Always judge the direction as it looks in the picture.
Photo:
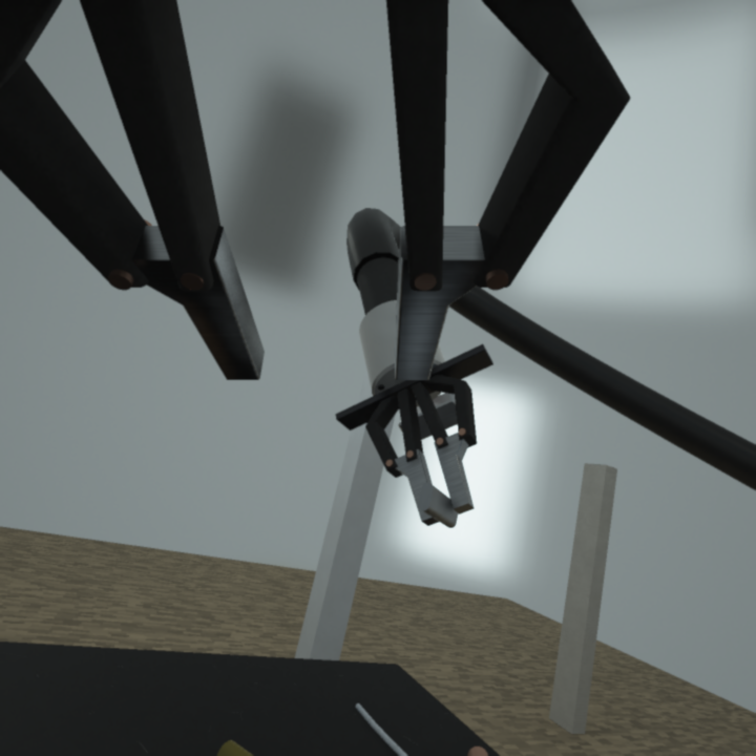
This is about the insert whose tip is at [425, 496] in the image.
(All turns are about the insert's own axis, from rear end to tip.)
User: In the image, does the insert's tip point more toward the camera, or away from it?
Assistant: toward
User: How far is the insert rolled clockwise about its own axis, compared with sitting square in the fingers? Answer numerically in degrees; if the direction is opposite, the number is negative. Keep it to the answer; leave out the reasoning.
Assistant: 29
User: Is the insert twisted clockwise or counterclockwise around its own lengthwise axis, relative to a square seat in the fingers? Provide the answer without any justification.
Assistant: clockwise
